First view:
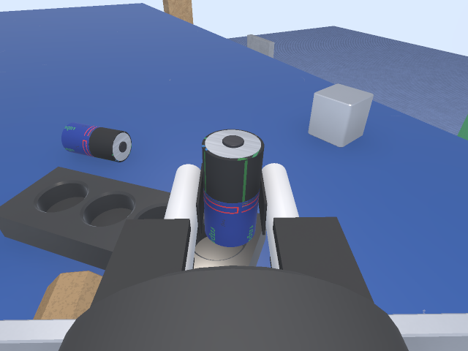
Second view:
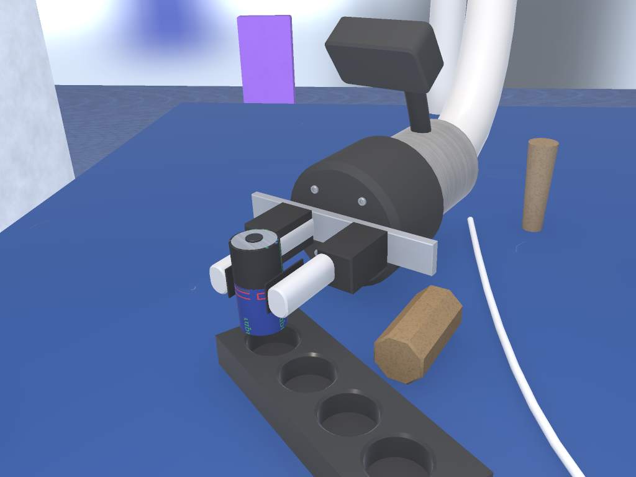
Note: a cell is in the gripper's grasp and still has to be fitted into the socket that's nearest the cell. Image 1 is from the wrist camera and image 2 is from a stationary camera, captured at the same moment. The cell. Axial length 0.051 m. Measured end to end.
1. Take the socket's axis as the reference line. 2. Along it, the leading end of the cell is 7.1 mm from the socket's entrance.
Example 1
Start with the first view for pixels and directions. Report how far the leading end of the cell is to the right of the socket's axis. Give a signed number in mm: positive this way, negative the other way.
6.4
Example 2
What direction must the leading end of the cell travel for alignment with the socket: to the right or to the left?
Left
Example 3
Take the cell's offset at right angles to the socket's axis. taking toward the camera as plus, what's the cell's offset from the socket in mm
+1.0 mm
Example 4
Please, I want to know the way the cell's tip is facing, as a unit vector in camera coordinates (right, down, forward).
[-0.03, 0.81, 0.58]
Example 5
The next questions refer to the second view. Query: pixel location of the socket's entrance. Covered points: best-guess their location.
(272,338)
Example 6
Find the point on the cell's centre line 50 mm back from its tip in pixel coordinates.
(254,239)
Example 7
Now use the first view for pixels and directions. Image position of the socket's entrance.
(218,236)
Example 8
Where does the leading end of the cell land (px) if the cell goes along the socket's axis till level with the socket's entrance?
(230,237)
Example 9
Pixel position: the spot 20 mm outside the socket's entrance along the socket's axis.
(216,208)
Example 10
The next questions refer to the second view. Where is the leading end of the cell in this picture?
(264,322)
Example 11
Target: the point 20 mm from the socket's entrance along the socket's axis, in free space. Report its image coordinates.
(270,306)
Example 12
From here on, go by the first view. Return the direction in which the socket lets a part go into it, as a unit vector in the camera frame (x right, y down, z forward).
[0.00, 0.81, 0.59]
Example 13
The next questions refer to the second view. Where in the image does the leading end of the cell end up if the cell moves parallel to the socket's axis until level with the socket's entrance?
(264,333)
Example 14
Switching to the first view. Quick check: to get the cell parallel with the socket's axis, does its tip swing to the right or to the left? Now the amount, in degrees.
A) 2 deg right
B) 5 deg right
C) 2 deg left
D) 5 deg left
A
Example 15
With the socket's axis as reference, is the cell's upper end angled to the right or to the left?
Right
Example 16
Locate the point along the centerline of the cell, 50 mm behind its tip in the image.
(233,142)
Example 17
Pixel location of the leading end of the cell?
(230,228)
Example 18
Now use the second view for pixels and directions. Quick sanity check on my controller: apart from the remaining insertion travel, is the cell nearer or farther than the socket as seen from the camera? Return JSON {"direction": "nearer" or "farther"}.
{"direction": "farther"}
